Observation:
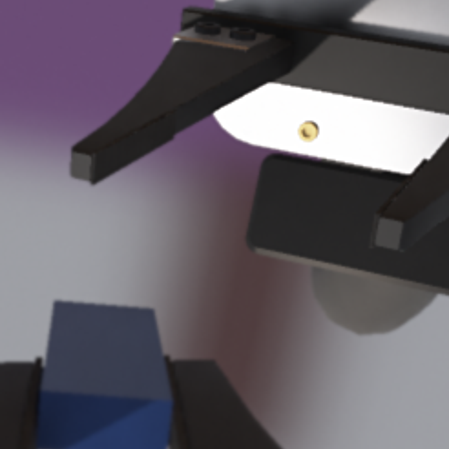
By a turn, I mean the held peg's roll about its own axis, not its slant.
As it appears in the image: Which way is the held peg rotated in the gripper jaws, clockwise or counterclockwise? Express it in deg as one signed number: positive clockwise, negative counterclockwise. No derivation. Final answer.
6

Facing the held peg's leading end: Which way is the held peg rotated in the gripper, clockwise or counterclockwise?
Counterclockwise

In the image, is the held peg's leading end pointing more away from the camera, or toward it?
Away

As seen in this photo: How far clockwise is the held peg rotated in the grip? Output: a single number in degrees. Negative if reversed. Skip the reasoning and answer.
6

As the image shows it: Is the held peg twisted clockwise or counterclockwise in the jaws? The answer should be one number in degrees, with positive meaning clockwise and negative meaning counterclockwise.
6
